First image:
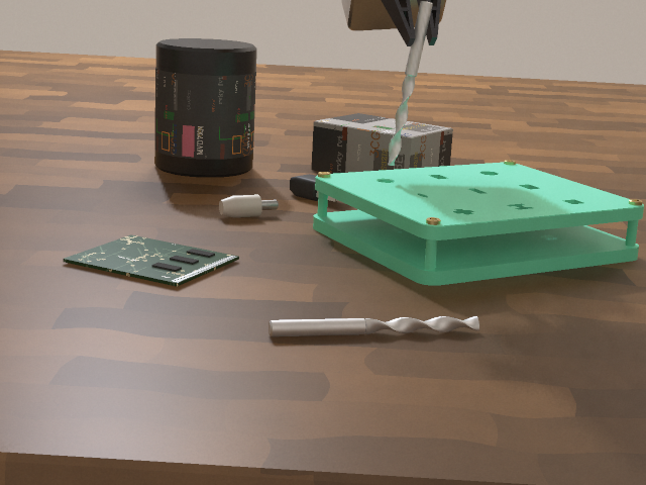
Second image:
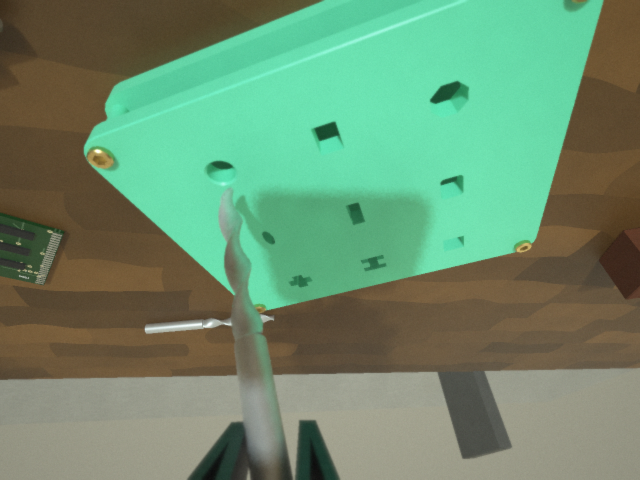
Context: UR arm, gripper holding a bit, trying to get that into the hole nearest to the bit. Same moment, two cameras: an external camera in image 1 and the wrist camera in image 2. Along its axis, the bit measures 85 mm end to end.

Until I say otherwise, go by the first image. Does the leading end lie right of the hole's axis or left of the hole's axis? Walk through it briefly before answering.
Leading end at (390, 165), hole at (385, 180)
Gap along the axis ≈ 8.4 mm
Pushed straight in, it lands at (389, 181)
Its miss has a component of 4.3 px right
Scale that way ≈ 1.92 px/mm
Offset = 4.3 / 1.92 = 2.2 mm
Final answer: right
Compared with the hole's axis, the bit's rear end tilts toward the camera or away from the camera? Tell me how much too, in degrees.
away, 8°
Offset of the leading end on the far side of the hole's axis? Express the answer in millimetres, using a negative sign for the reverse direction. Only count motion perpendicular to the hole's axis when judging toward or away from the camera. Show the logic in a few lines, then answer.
The first image: leading end at (390, 165), hole at (385, 180)
The second image: leading end at (226, 195), hole at (221, 173)
Let g be the gap along the axis, d the offset away from the first image's camera, and s the offset to the right in the first image
s ≈ 2.2 mm
In the first image it looks 8.1 mm out along the axis: 0.98 g + 0.21 d = 8.1
In the second image it looks 6.1 mm out along the axis: 0.68 g - 0.74 d - 0.02 s = 6.1
Solving: g = 8.4 mm, d = -0.6 mm
Final answer: -0.6
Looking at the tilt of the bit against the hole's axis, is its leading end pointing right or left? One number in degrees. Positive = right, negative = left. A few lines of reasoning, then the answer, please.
Leading end at (390, 165)
50 mm back along its center line: (411, 70)
If it were straight, that would be at (397, 68)
The difference has a component of 14.7 px right
At about 1.96 px/mm, that's 14.7 / 1.96 = 7.5 mm
Its rear end leans asin(7.5 / 50) = 9° that way, so its leading end points left
Final answer: -9
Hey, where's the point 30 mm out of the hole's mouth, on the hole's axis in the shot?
(389, 123)
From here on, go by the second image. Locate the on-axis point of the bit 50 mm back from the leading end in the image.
(252, 354)
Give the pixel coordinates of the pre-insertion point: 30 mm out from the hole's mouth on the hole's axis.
(212, 255)
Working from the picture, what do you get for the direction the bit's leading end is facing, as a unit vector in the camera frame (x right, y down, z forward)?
[-0.27, -0.69, 0.67]
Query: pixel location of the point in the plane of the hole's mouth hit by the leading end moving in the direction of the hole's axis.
(228, 175)
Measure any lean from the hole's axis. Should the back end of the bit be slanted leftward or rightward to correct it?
It should be slanted leftward.
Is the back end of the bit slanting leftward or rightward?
It slants rightward.
